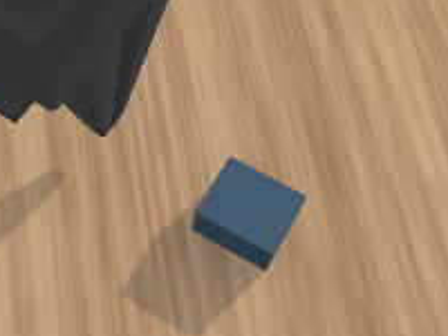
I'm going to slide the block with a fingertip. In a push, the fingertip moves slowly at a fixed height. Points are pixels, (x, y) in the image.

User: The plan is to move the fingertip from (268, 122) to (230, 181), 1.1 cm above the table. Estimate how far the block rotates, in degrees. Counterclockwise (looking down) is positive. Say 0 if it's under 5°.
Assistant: 29
